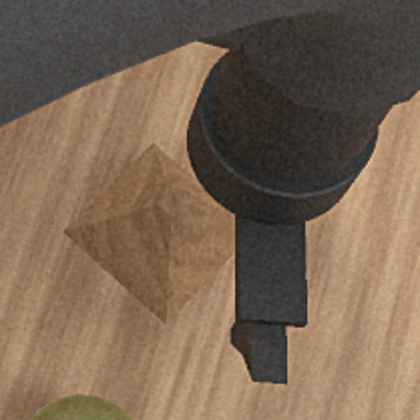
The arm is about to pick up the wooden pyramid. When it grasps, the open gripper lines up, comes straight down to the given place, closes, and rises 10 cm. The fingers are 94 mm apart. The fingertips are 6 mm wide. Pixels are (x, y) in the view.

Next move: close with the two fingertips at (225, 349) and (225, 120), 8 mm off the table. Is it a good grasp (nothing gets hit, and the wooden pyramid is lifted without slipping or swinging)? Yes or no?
No
